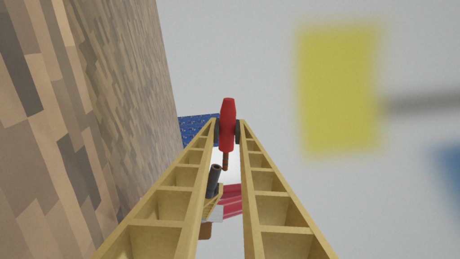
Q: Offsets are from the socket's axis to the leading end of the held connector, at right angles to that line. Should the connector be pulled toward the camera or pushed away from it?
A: pushed
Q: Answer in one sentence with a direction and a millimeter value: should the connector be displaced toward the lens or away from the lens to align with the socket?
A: It should be displaced 5.3 mm away from the lens.
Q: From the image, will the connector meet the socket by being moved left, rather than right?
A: Yes
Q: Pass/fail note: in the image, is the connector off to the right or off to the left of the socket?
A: Off to the right
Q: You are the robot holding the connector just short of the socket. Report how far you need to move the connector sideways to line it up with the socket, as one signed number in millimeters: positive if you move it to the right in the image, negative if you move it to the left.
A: -5.4 mm
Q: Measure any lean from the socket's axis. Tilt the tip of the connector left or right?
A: Left
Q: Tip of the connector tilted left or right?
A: Right
